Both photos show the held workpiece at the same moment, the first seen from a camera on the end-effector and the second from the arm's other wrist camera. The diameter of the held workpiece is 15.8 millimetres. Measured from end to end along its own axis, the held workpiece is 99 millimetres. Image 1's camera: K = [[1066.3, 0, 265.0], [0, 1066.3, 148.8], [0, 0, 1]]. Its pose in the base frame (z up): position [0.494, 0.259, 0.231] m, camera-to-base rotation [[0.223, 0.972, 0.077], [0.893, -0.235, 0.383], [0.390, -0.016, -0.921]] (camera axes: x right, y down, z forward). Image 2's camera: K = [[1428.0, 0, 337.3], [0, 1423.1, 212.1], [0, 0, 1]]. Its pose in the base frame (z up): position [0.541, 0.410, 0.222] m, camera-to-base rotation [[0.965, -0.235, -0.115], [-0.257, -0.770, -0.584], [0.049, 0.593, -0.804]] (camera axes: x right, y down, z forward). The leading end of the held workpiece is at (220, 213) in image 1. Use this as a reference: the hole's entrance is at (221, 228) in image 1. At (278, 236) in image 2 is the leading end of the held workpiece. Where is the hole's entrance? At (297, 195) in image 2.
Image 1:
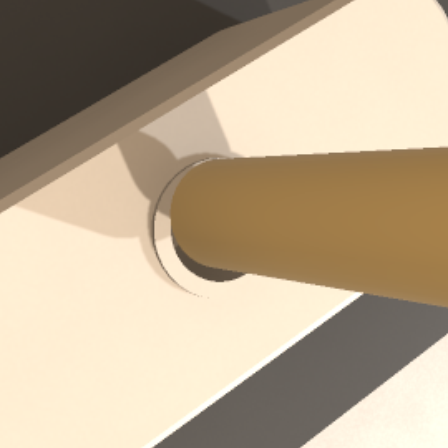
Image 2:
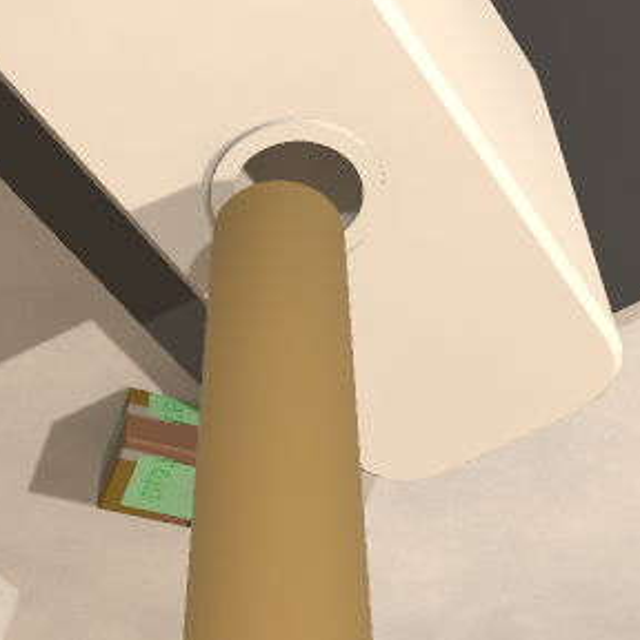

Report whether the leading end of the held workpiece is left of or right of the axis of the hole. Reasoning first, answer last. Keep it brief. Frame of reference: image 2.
Tip at (278, 236), hole at (297, 195)
Gap along the axis ≈ 5.3 mm
Pushed straight in, it lands at (278, 210)
Its miss has a component of 20.3 px left
Scale that way ≈ 8.17 px/mm
Offset = 20.3 / 8.17 = 2.5 mm
So: left

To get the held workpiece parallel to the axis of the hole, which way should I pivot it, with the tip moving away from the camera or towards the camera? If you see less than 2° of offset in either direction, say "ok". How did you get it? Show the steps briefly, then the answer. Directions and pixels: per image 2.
If it were straight, the held workpiece would be seen about 37° from end-on
It's seen about 34° from end-on
Its rear end leans 37 - 34 = 3° towards the camera, so its tip points away from the camera
So: towards

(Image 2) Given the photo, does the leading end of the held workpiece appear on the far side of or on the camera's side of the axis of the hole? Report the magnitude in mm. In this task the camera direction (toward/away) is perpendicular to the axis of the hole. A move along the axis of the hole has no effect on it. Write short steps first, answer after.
Image 2: tip at (278, 236), hole at (297, 195)
Image 1: tip at (220, 213), hole at (221, 228)
Let g be the gap along the axis, d the offset away from image 2's camera, and s the offset to the right in image 2
s ≈ -2.5 mm
In image 2 it looks 4.8 mm out along the axis: 0.58 g + 0.81 d + 0.01 s = 4.8
In image 1 it looks -0.5 mm out along the axis: 0.36 g - 0.92 d + 0.14 s = -0.5
Solving: g = 5.2 mm, d = 2.2 mm
So: 2.2 mm to the far side

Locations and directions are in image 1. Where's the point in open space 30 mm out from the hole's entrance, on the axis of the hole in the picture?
(306, 240)

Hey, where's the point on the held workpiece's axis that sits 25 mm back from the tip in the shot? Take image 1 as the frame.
(304, 218)

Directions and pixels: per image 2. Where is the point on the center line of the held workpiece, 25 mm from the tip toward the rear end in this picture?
(278, 367)

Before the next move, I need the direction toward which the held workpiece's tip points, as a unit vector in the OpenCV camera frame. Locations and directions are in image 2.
[-0.03, -0.54, 0.84]

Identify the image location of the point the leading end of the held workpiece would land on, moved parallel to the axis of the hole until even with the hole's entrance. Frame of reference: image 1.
(208, 211)
